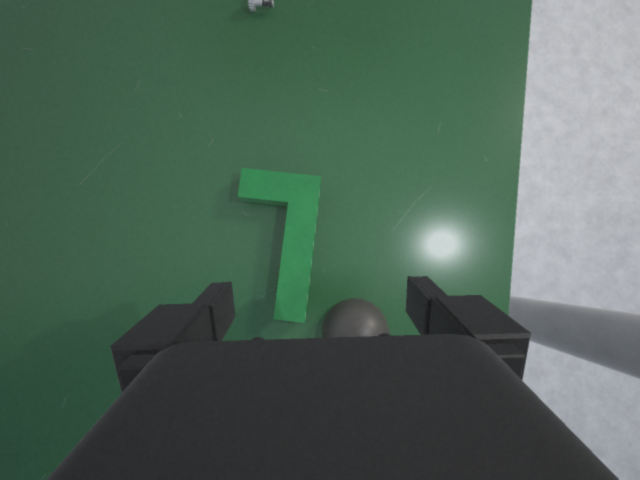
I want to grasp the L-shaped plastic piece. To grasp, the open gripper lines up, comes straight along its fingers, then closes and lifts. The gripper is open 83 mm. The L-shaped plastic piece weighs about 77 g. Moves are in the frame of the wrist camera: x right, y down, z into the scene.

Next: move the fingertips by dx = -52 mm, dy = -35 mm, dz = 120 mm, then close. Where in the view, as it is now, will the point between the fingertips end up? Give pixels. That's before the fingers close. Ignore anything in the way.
(263, 231)

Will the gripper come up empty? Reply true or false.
true

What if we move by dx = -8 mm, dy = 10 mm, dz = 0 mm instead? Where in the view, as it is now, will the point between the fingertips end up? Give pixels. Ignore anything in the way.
(304, 316)

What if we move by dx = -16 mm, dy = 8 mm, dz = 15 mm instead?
(290, 306)

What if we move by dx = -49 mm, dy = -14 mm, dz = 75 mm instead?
(254, 257)

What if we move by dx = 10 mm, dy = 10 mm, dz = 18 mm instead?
(338, 307)
